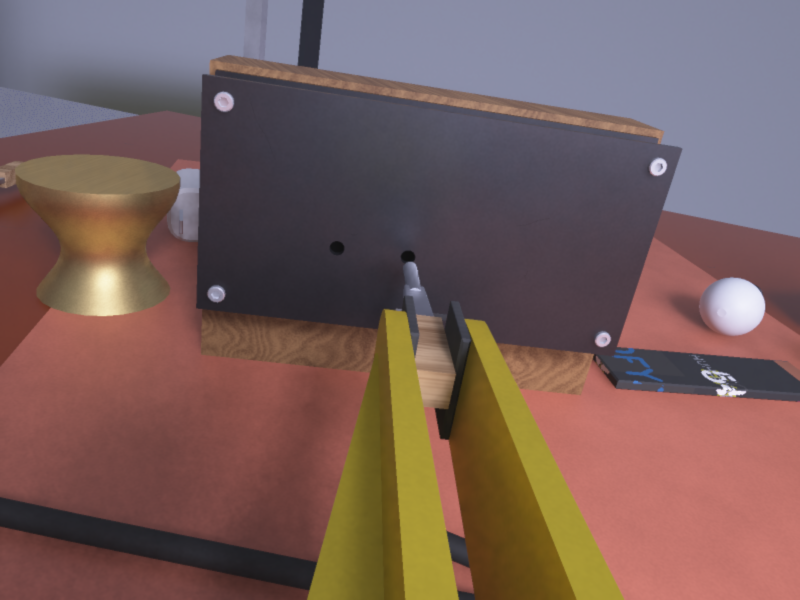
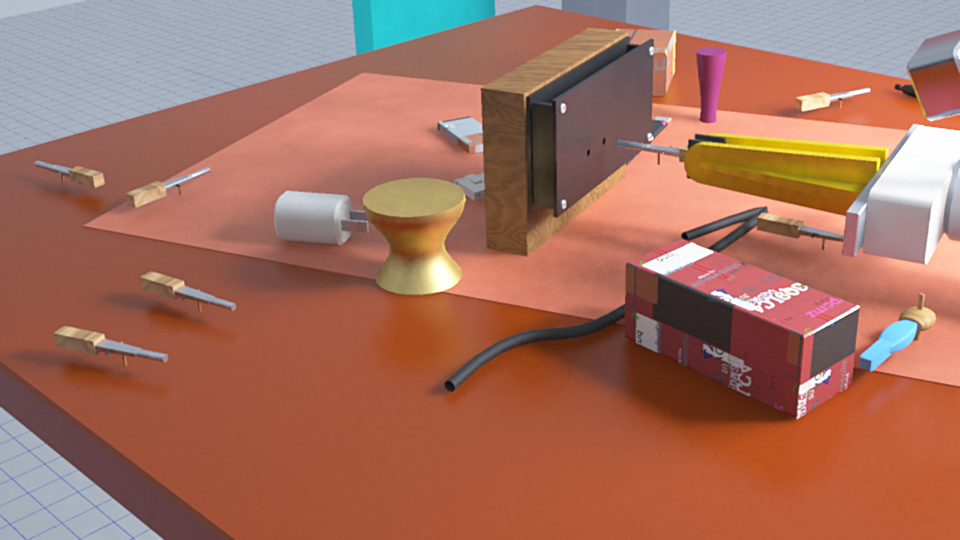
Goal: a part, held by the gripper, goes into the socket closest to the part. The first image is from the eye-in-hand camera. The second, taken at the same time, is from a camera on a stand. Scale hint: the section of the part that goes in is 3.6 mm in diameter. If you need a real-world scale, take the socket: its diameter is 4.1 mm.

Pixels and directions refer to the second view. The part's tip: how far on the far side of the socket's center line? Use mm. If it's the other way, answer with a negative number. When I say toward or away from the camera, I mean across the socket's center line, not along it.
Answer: 0.0
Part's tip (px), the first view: (409, 268)
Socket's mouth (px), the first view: (407, 257)
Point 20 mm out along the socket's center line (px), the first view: (413, 285)
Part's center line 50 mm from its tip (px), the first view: (426, 363)
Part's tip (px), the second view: (617, 143)
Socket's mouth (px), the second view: (604, 141)
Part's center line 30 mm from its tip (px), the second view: (670, 151)
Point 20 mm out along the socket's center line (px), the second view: (638, 146)
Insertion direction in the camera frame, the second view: [-0.87, -0.19, 0.46]
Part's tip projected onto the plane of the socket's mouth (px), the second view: (604, 141)
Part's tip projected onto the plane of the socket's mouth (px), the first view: (407, 257)
